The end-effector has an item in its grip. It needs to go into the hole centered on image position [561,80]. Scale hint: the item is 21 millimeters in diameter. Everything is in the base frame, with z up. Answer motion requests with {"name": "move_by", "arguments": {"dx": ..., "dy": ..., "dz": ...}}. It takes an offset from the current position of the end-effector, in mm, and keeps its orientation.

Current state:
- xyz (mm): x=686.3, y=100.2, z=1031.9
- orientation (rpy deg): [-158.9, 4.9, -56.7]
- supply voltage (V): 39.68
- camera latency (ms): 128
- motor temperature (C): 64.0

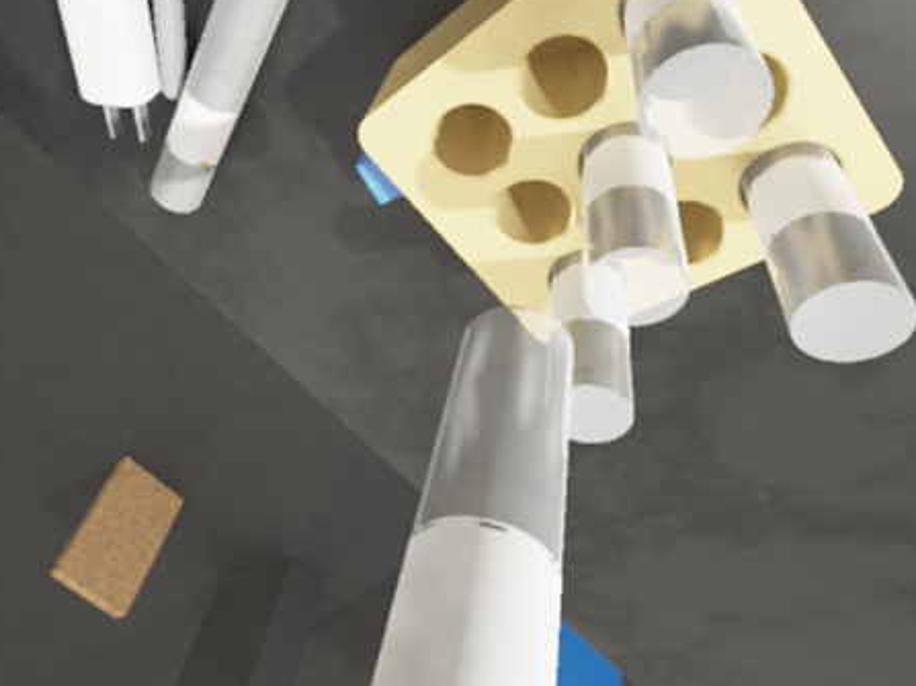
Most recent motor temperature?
64.0 C
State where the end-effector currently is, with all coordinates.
x=686.3, y=100.2, z=1031.9
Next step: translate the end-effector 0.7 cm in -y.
{"name": "move_by", "arguments": {"dx": 0.0, "dy": -7.0, "dz": 0.0}}
